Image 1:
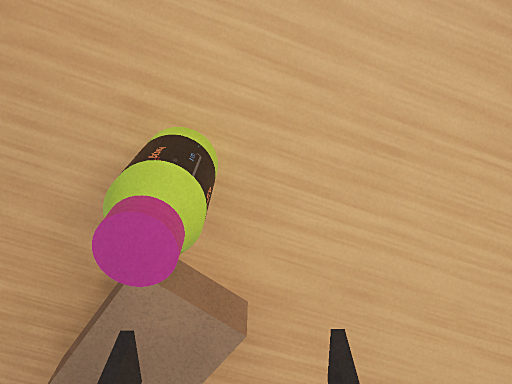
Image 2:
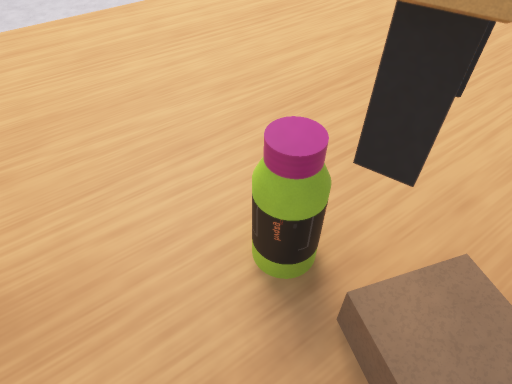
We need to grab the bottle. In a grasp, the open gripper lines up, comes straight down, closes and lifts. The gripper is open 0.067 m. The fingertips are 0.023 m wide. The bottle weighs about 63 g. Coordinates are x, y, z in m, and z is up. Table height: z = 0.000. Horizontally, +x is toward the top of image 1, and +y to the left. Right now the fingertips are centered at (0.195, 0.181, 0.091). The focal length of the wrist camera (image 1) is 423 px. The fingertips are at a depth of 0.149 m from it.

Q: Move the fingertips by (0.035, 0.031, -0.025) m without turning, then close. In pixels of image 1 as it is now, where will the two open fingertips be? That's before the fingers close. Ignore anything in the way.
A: (63, 232) and (241, 231)

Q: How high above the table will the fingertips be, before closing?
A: 0.066 m

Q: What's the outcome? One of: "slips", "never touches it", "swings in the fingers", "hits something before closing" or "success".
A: success
